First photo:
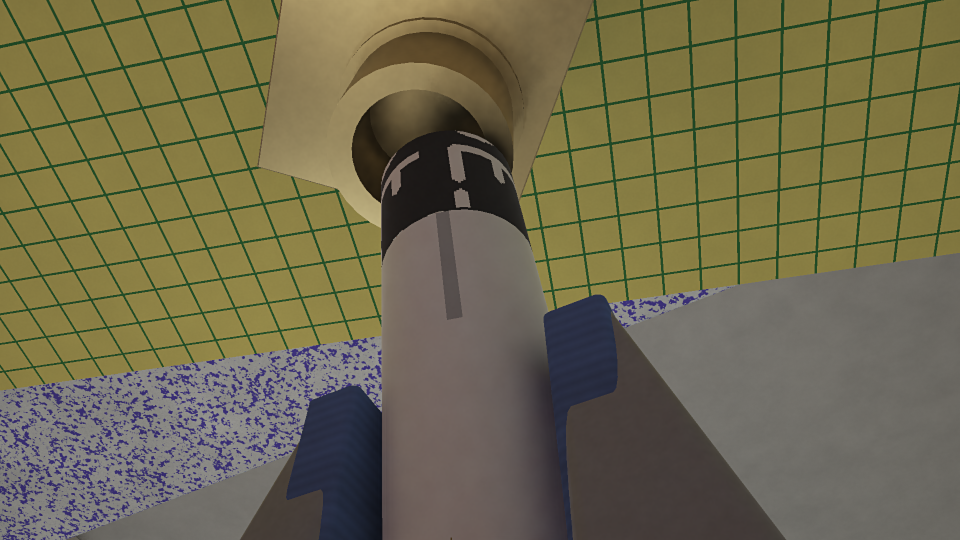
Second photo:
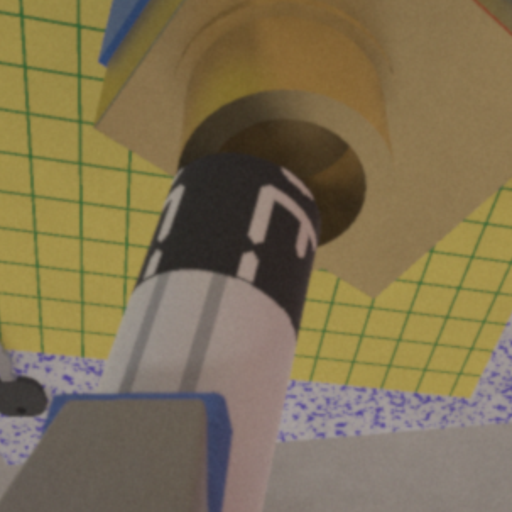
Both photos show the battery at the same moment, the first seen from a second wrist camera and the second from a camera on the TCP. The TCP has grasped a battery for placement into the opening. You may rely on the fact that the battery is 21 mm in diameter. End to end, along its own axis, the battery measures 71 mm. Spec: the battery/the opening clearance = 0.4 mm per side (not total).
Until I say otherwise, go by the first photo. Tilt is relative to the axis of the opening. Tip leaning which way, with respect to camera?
Toward the camera.
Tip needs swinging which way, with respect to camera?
Away from the camera.
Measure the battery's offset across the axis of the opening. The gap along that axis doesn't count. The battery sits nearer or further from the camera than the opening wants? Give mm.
Further, 3.4 mm.
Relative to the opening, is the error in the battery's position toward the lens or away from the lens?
Away from the lens
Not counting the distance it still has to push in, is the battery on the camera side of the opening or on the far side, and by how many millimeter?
On the far side, 3.4 mm.
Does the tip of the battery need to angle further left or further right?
Further right
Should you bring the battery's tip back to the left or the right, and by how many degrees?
The right, 10°
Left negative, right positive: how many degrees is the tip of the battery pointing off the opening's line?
-10°
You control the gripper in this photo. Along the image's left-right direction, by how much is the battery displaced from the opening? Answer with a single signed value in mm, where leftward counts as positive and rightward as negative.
-5.3 mm
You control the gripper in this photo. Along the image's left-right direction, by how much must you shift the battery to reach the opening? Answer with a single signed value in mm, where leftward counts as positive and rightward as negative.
+5.3 mm
